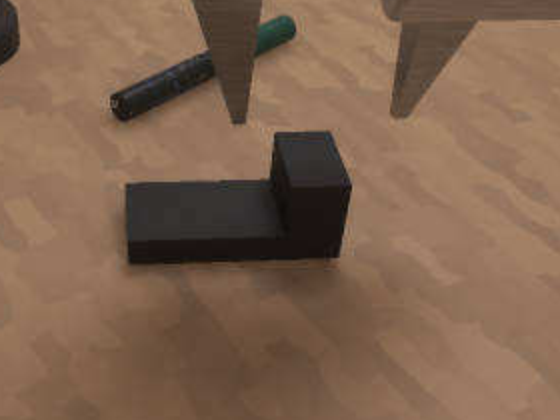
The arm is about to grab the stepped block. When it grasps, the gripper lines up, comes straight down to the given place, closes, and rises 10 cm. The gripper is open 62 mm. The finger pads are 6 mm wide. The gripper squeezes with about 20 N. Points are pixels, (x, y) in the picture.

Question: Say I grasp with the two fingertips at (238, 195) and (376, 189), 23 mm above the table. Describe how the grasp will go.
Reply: It's held firmly, and lifts cleanly.
